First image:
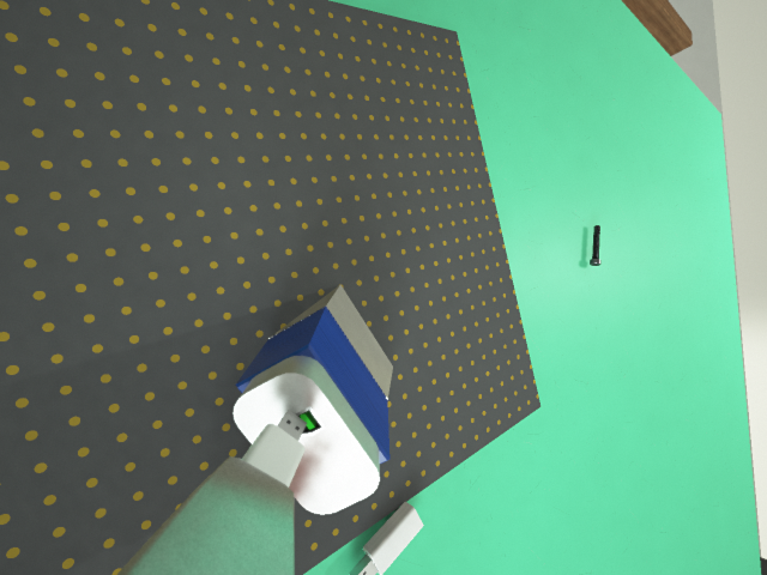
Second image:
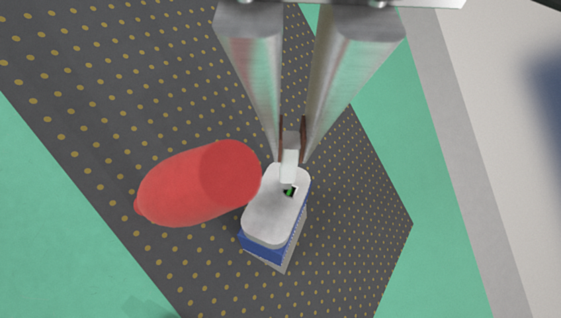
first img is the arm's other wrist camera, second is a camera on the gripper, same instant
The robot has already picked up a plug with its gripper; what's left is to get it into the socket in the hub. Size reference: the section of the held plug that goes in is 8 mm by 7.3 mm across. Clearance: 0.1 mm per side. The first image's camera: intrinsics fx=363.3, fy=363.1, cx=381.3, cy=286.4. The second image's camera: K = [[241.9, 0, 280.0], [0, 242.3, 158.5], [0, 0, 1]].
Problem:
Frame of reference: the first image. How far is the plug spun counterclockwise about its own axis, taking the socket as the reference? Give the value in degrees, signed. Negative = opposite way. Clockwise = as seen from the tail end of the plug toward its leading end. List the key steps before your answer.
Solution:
Across its leading end, its midline runs from [282, 416] to [301, 430]
Matched to the socket, that would run from [286, 414] to [298, 432]
So it's rolled about 23° counterclockwise
=> 23
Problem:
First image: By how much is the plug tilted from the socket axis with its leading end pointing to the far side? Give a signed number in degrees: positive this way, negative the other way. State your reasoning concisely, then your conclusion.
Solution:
If it were straight, the plug would be seen about 38° from end-on
It's seen about 35° from end-on
Its tail end leans 38 - 35 = 3° to the near side, so its leading end points to the far side
=> 3
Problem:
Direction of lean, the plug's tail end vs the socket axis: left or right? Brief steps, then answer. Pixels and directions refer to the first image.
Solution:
Leading end at [292, 423]
20 mm back along its center line: [271, 461]
If it were straight, that would be at [276, 466]
The difference has a component of 6.9 px left
At about 3.43 px/mm, that's 6.9 / 3.43 = 2.0 mm
Its tail end leans asin(2.0 / 20) = 6° that way, so its leading end points right
=> left
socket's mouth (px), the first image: [306, 423]
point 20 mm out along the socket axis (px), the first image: [293, 465]
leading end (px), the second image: [285, 184]
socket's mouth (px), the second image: [289, 190]
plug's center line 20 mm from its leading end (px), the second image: [287, 167]
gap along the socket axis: 0.7 mm
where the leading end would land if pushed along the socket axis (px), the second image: [285, 185]
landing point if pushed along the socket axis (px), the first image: [292, 422]
